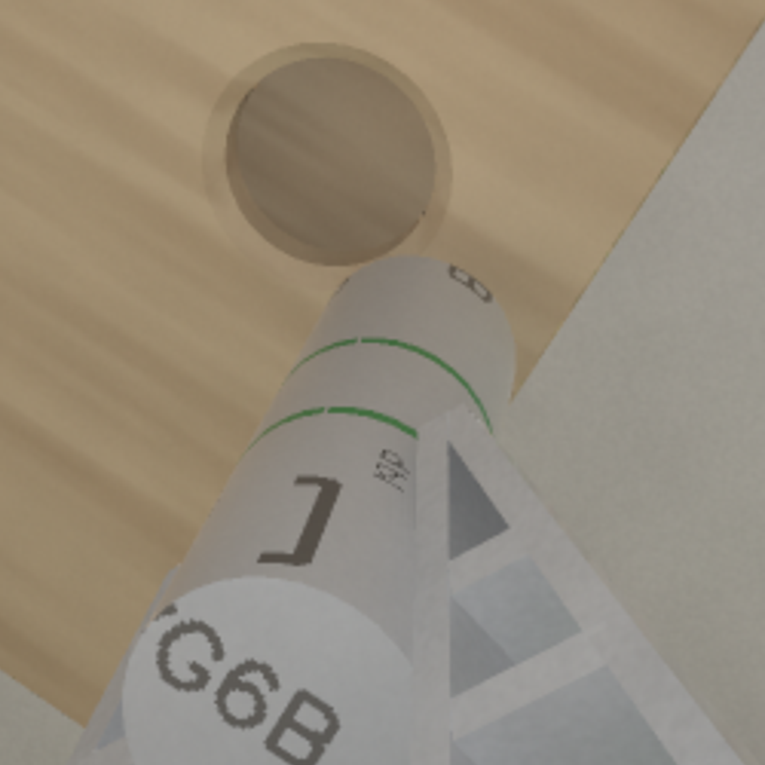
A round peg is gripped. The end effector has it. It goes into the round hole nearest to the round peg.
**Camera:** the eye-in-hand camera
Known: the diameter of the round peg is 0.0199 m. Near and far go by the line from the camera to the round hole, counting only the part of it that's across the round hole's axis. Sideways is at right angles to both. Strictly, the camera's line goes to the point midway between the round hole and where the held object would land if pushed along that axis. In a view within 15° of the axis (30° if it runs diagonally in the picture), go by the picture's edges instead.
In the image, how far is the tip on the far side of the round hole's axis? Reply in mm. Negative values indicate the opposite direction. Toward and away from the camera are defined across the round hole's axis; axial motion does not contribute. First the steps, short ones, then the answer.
Tip at (415, 351), round hole at (324, 168)
Gap along the axis ≈ 5.8 mm
Pushed straight in, it lands at (423, 329)
Its miss has a component of 93.0 px farther from the camera
Scale that way ≈ 9.09 px/mm
Offset = 93.0 / 9.09 = 10.2 mm
Answer: 10.2
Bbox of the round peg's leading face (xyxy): [318, 256, 515, 446]
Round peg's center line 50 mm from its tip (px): (304, 653)
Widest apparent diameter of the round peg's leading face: 203 px
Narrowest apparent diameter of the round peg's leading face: 184 px
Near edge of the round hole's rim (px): (372, 74)
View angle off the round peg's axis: 25°
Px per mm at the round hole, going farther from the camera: 9.2
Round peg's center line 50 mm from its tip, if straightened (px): (304, 653)
